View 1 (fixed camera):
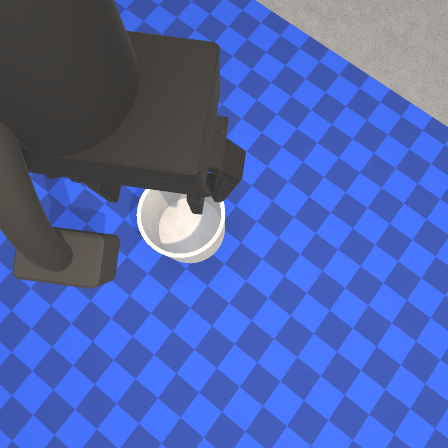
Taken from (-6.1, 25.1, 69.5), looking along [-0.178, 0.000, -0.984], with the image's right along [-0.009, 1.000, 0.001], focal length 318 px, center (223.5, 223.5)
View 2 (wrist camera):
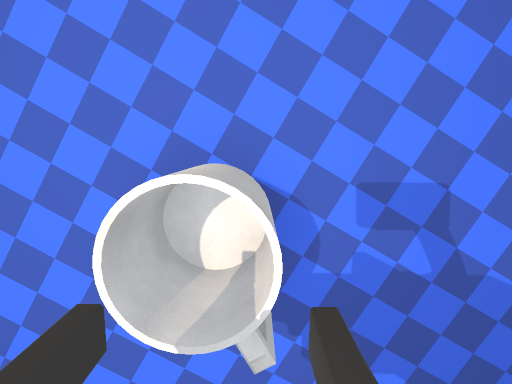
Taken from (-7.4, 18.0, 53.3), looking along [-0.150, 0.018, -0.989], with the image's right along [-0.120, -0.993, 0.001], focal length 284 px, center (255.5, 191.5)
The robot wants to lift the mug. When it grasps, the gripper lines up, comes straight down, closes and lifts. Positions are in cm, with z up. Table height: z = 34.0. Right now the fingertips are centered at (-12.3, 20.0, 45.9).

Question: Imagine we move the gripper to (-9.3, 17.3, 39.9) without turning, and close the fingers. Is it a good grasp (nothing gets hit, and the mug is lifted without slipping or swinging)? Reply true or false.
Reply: false

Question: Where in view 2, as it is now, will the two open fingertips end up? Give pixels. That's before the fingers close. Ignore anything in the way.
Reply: (215, 185) and (336, 187)

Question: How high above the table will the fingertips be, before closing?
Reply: 5.9 cm
